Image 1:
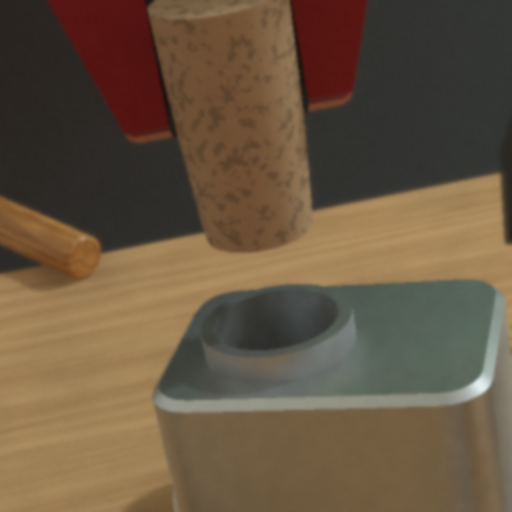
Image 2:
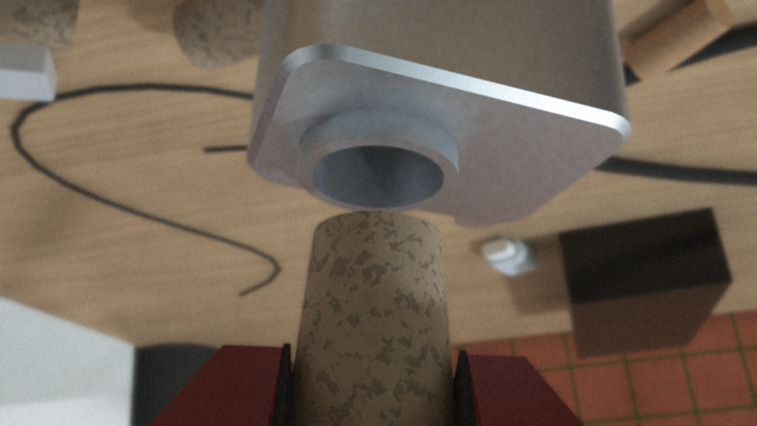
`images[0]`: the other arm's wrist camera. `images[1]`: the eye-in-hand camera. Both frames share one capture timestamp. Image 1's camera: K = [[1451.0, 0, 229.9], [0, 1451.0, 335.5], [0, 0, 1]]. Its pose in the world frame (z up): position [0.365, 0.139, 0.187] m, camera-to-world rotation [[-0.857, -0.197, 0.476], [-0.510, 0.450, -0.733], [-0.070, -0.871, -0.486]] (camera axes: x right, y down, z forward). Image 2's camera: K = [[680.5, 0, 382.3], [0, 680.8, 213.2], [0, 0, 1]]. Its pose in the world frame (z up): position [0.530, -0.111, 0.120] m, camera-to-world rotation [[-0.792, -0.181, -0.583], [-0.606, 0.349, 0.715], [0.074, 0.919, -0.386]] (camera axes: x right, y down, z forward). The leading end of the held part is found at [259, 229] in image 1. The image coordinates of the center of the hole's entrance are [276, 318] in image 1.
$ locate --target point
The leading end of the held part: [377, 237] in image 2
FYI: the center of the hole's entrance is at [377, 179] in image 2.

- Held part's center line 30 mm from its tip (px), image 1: [227, 50]
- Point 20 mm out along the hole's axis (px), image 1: [255, 205]
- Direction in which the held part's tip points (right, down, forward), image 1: [0.17, 0.87, 0.46]
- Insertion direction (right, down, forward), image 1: [0.17, 0.87, 0.46]
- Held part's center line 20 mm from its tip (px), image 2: [372, 386]
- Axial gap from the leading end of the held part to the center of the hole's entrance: 12.8 mm
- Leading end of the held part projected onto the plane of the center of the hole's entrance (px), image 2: [380, 155]
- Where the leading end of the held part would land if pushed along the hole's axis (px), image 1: [272, 299]
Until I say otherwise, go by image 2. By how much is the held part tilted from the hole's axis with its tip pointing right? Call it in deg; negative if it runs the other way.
0
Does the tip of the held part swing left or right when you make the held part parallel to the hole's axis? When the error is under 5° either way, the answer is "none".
none
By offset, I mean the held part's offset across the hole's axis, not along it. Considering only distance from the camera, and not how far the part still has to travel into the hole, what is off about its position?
It is too close to the camera
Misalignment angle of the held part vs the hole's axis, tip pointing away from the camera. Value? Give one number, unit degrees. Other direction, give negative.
0
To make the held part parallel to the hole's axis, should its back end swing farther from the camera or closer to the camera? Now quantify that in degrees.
0°
